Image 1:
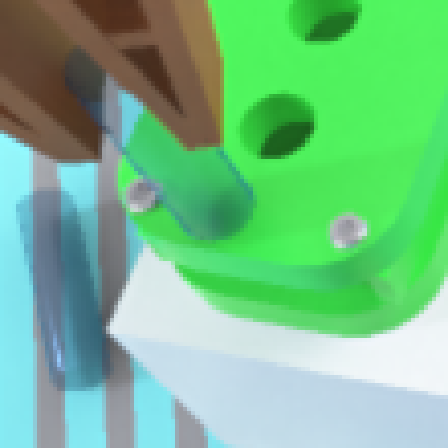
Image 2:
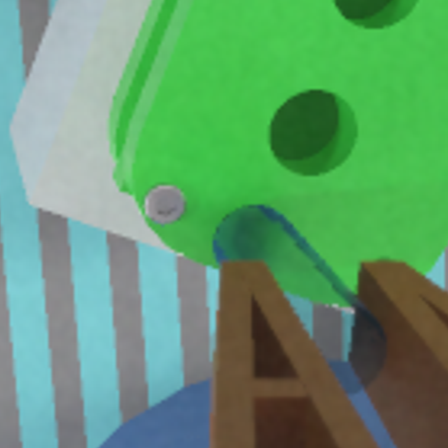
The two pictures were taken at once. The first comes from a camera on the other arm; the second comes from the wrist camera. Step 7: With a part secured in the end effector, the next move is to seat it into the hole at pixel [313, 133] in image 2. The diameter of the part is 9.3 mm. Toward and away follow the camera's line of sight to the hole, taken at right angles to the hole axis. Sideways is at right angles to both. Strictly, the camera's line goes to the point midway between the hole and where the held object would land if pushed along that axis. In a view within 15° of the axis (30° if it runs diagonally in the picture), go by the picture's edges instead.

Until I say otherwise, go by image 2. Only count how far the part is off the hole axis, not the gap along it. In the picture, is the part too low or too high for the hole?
It's too low in the picture.

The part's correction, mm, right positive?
6.5 mm

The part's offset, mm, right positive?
-6.5 mm
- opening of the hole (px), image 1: (277, 125)
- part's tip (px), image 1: (219, 211)
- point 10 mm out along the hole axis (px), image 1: (252, 85)
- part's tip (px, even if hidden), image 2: (252, 241)
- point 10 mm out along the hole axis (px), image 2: (337, 153)
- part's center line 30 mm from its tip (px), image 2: (321, 333)
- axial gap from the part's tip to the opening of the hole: 1.5 mm
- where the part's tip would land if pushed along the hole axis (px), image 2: (249, 237)
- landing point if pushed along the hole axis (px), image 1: (223, 216)
